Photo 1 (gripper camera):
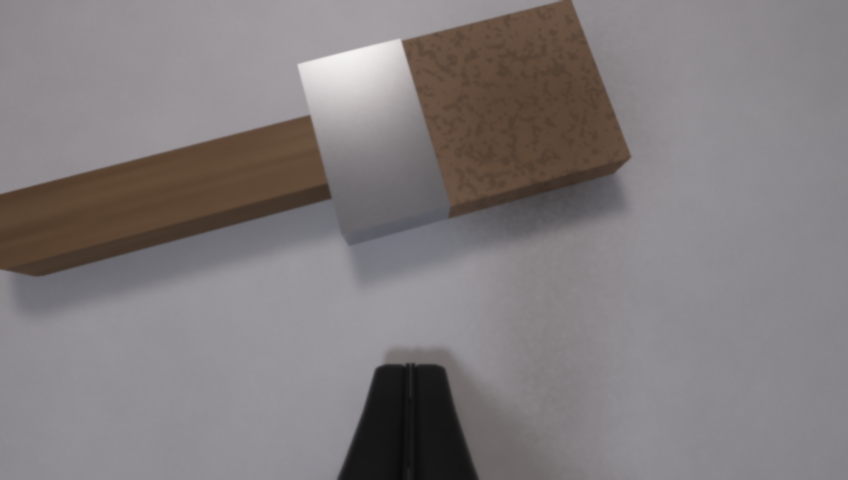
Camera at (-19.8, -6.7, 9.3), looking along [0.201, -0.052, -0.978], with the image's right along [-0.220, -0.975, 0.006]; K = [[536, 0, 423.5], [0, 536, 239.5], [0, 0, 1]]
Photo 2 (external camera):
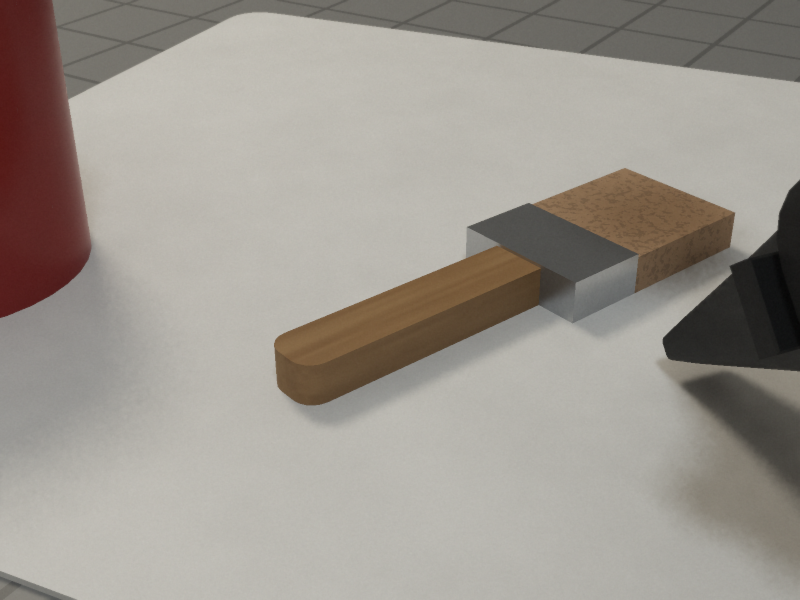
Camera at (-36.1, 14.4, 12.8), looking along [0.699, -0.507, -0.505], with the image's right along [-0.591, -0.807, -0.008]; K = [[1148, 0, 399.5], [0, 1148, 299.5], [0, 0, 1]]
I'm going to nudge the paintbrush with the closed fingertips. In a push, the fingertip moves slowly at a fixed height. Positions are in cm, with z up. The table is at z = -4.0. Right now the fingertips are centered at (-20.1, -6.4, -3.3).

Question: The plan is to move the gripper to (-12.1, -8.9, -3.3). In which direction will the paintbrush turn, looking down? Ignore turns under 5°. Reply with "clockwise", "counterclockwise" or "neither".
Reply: counterclockwise

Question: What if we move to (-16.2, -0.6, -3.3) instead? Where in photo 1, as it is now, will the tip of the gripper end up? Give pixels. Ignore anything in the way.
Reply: (139, 261)

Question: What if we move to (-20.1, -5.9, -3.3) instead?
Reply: (391, 375)

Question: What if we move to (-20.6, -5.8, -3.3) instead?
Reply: (390, 395)
